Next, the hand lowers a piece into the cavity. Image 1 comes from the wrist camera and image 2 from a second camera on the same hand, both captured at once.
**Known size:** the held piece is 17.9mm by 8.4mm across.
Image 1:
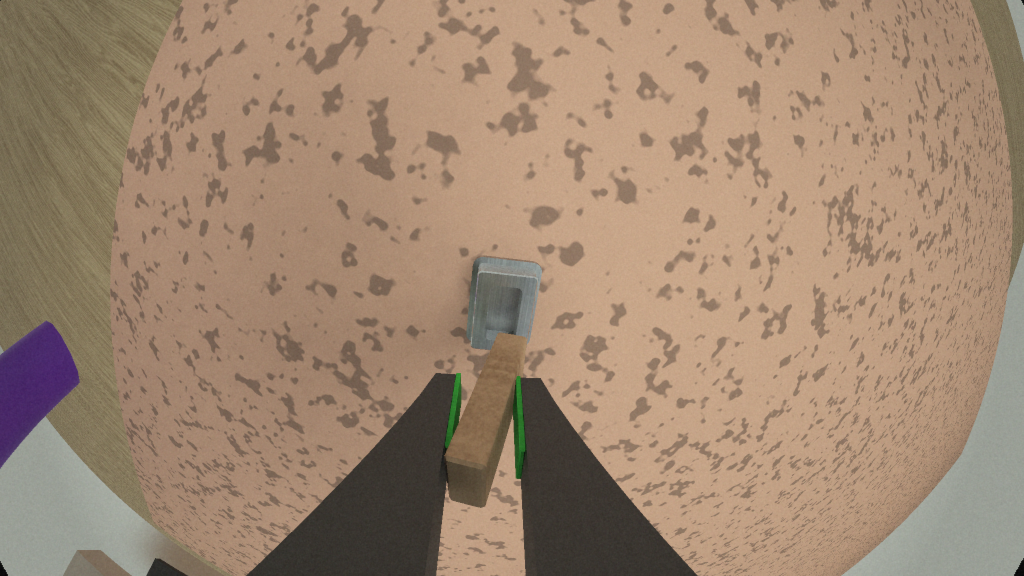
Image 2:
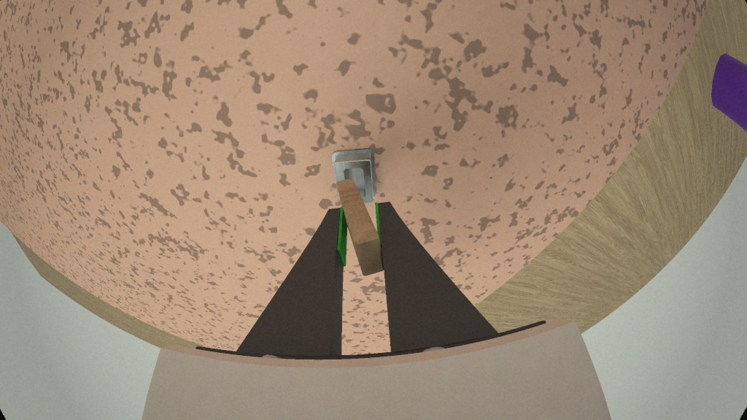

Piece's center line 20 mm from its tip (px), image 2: (356, 218)
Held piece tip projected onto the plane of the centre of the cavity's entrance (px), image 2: (348, 176)
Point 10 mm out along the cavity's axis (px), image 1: (503, 330)
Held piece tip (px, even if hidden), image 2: (347, 195)
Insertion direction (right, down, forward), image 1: [-0.03, -0.37, 0.93]
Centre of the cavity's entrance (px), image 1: (502, 315)
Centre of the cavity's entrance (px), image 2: (354, 183)
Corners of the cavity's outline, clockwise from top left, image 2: (343, 169), (363, 167), (365, 197), (347, 198)

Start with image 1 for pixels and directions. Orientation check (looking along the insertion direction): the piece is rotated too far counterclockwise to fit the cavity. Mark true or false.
True

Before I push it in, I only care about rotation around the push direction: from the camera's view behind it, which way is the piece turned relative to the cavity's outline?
Counterclockwise

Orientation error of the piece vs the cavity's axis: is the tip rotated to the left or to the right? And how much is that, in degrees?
14.0° right

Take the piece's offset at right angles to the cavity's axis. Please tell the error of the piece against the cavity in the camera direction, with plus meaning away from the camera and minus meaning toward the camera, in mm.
+5.7 mm
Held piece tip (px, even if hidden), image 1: (510, 357)
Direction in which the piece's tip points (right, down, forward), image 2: [-0.26, -0.53, 0.81]
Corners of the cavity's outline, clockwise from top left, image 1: (490, 285), (523, 288), (514, 342), (484, 339)

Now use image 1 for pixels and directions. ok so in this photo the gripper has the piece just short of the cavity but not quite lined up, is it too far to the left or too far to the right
too far to the right

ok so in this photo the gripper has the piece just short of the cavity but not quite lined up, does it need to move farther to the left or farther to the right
farther to the left

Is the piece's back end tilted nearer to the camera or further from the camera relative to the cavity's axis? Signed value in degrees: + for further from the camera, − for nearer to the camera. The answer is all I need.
3.9

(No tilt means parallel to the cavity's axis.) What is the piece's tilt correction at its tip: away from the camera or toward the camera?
The tip needs 3.9° away from the camera.
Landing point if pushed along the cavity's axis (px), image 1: (509, 329)
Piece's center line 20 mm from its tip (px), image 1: (494, 405)
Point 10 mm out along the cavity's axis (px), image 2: (354, 195)

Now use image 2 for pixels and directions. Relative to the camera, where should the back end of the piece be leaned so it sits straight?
Away from the camera
